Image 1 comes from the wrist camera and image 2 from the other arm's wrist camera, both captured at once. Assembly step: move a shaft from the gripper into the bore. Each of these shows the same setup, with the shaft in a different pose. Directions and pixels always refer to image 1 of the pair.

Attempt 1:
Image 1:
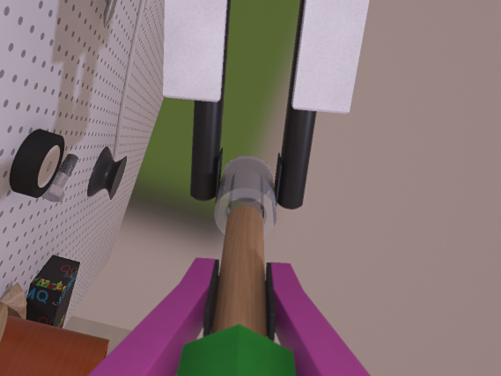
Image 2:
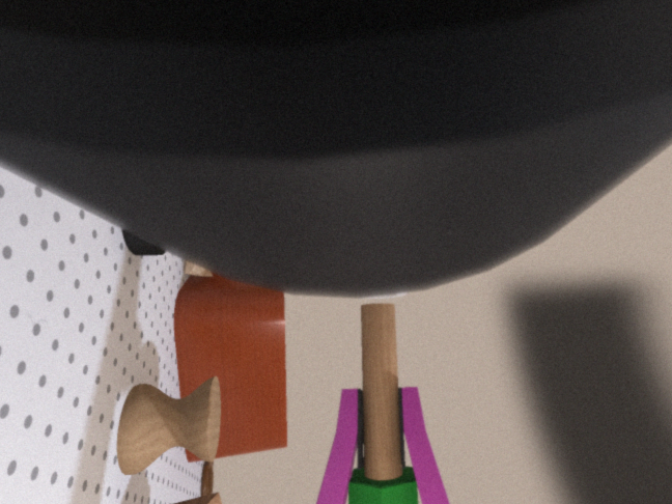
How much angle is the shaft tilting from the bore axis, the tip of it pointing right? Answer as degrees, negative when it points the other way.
0
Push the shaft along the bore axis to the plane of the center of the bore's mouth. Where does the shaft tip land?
(245, 215)

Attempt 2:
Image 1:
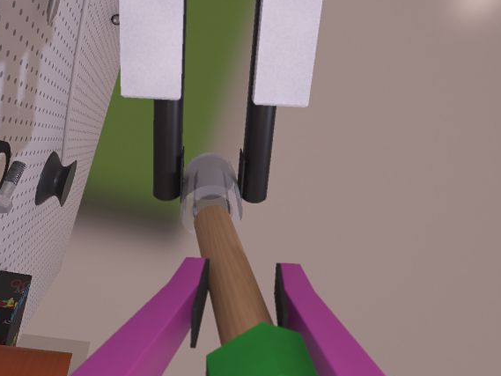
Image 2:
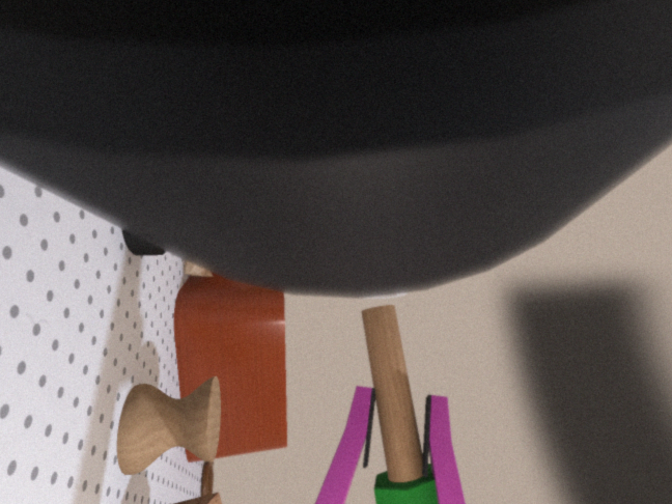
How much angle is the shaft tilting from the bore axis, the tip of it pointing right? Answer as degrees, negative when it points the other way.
-8
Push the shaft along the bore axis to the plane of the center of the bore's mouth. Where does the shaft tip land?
(211, 213)

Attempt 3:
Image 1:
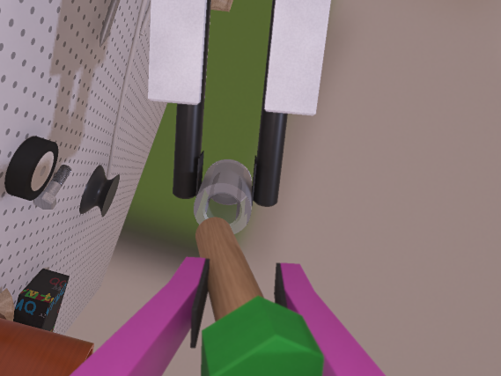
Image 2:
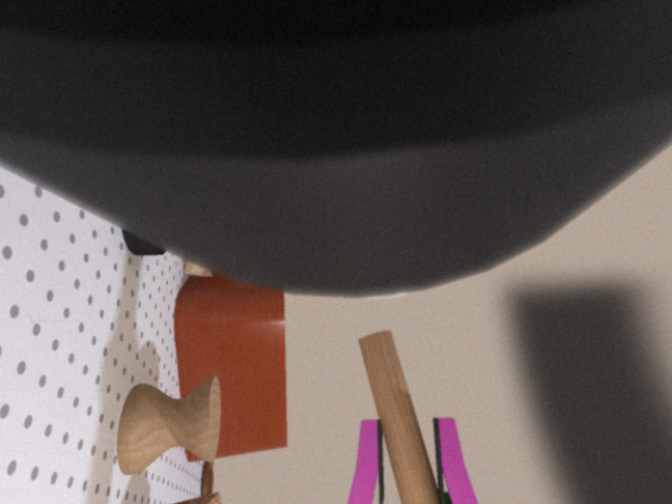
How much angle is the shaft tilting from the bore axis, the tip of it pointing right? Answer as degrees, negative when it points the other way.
-14
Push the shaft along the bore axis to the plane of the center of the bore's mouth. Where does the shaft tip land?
(217, 215)

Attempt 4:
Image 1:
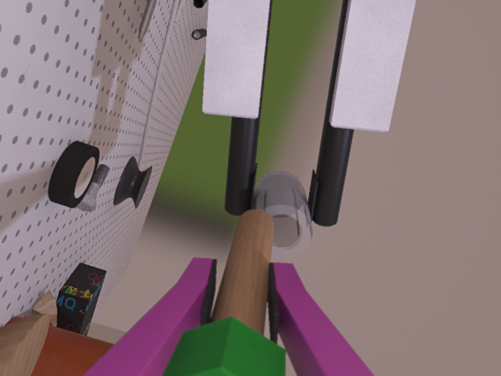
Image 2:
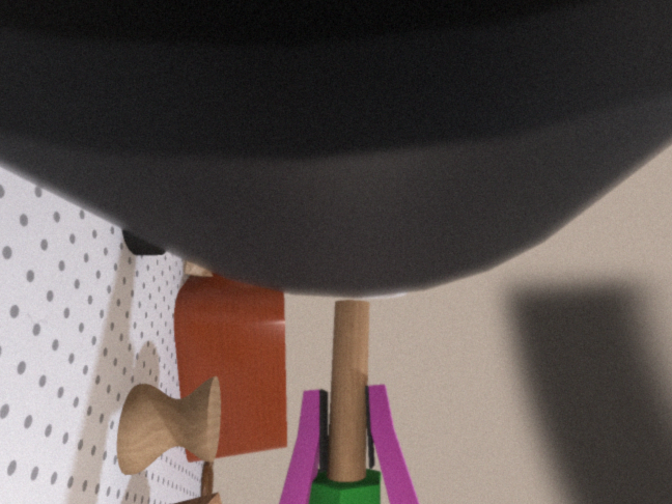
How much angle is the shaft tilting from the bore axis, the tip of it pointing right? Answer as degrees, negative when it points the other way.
3
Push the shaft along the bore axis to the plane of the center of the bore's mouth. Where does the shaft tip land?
(256, 221)

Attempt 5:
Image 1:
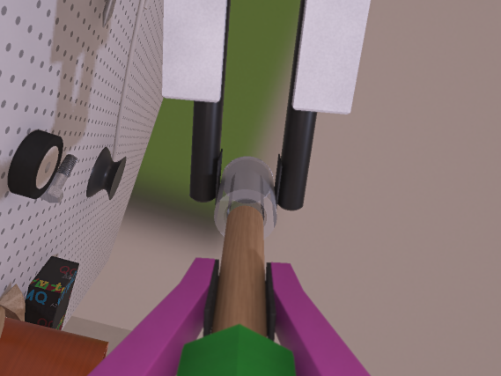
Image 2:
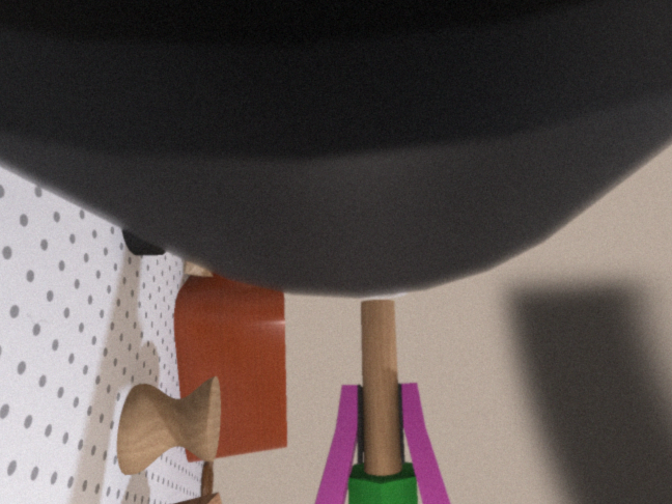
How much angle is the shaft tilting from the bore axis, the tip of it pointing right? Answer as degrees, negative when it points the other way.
0
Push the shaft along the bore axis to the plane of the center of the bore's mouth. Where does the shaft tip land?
(245, 217)

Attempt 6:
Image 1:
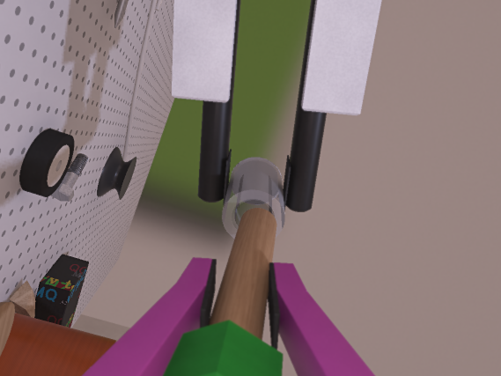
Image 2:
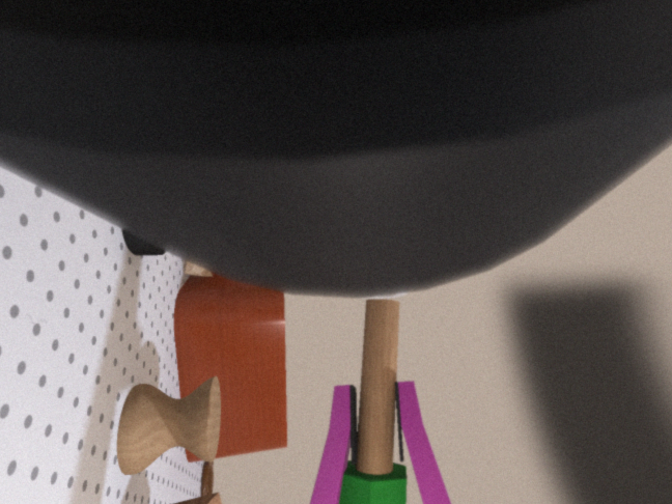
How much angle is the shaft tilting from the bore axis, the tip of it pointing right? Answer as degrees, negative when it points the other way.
5
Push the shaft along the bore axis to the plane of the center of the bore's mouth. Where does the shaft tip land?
(258, 220)
